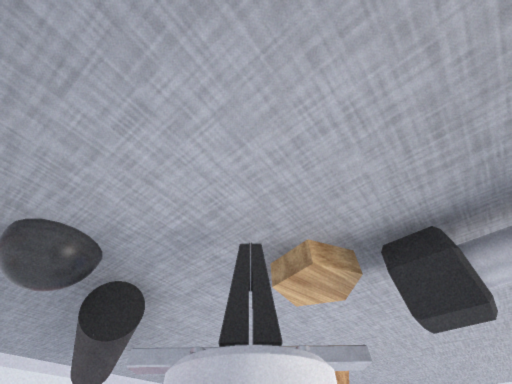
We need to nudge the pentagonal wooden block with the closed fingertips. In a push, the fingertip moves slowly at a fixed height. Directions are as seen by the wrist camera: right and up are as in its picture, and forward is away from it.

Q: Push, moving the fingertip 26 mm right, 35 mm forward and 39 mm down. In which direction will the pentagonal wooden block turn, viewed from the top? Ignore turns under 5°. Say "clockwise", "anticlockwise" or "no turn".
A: anticlockwise

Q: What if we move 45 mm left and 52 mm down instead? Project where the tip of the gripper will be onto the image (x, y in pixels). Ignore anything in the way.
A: [169, 341]

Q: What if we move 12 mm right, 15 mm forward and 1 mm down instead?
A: [270, 243]

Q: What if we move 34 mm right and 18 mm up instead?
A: [313, 214]
